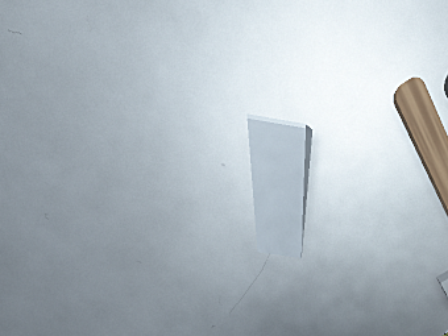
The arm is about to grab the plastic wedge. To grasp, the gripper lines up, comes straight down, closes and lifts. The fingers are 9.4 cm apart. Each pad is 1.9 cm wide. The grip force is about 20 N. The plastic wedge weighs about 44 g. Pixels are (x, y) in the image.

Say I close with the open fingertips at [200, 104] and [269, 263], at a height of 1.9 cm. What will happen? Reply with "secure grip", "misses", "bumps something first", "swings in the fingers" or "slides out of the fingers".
slides out of the fingers
